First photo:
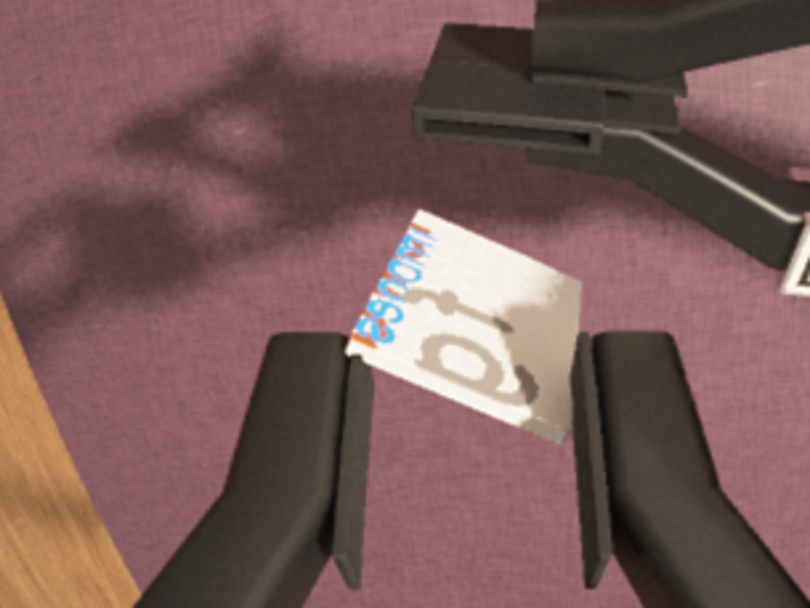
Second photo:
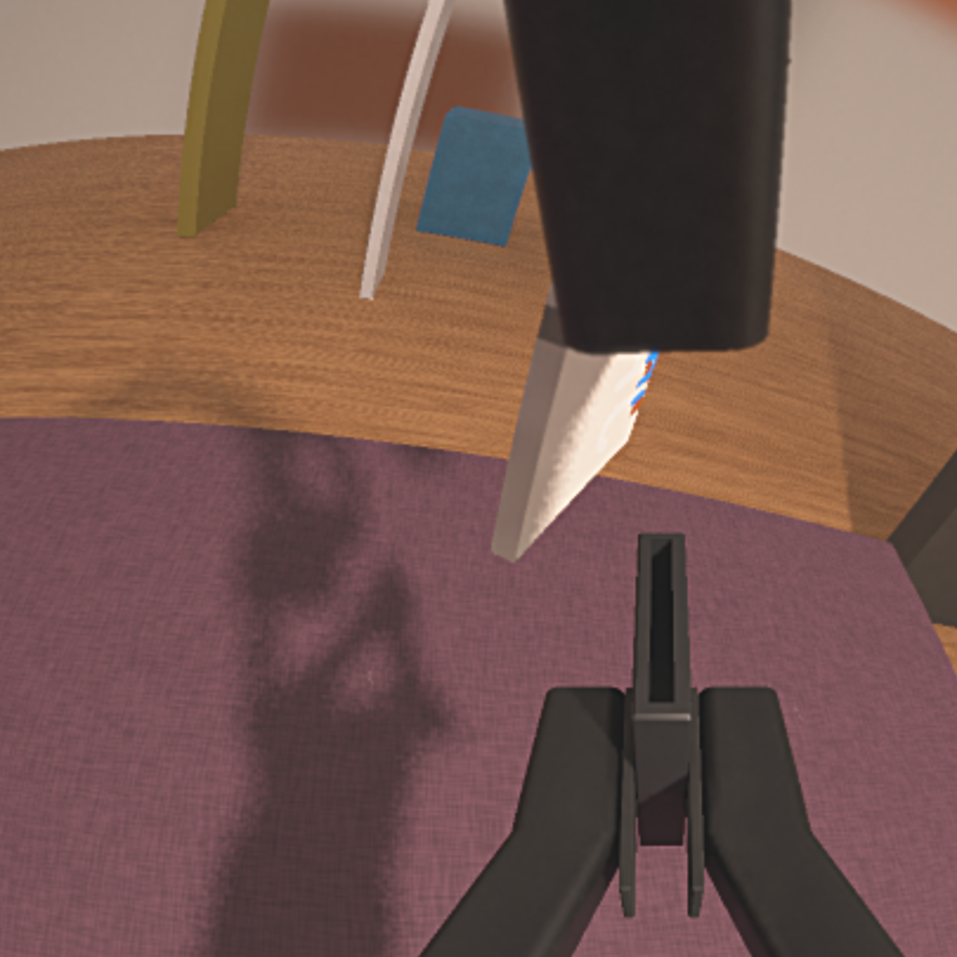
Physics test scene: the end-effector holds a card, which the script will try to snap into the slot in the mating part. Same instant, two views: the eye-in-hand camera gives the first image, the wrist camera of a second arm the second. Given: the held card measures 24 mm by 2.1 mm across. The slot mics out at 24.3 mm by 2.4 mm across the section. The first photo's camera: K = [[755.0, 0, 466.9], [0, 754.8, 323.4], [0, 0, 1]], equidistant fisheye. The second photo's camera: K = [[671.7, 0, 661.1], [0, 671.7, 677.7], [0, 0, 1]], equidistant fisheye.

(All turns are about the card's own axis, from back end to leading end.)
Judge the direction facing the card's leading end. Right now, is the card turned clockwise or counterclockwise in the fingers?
counterclockwise
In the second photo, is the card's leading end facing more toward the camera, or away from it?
away
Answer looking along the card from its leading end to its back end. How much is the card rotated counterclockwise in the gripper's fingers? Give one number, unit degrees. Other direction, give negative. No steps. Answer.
22
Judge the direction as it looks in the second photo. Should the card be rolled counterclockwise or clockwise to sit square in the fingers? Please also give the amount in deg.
22 degrees counterclockwise
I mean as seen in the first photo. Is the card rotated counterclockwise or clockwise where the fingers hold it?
clockwise
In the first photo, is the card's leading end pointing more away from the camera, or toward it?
away
